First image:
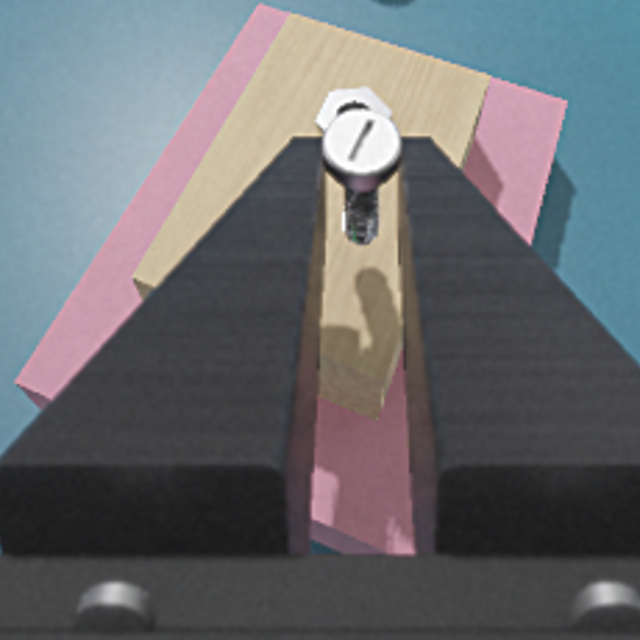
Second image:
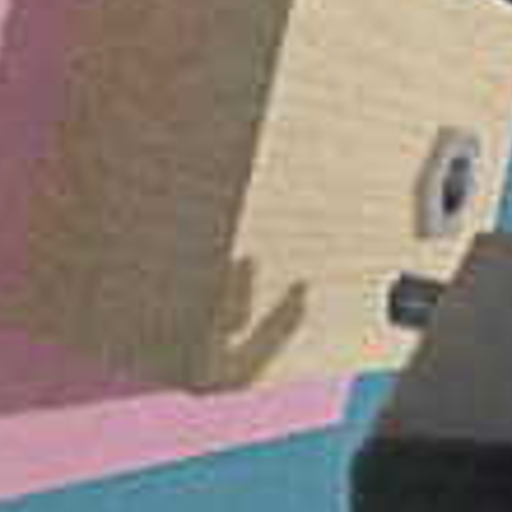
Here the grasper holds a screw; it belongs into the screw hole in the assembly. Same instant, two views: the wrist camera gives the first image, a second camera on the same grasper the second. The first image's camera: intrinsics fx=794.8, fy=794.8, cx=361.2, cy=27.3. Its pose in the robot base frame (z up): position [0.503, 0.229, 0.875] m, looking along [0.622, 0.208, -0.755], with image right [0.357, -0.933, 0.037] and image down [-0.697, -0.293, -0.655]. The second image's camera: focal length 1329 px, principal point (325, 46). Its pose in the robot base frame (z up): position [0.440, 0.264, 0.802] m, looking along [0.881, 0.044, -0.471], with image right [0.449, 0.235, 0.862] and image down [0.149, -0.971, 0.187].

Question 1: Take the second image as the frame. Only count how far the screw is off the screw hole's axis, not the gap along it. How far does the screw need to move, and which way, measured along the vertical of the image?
13 mm toward the top
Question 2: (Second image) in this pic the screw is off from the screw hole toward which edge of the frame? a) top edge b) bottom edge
b
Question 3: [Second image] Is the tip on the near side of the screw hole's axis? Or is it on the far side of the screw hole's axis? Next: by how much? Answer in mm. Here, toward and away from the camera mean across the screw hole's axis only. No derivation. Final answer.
Near side, 25 mm
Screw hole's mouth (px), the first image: (354, 116)
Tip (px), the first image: (361, 230)
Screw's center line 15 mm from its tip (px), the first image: (361, 186)
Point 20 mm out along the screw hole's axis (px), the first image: (357, 52)
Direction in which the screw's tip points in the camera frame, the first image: [0.00, 0.65, 0.76]
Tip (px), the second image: (398, 297)
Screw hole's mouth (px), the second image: (455, 185)
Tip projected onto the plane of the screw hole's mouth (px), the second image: (337, 278)
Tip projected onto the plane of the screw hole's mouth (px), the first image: (360, 249)
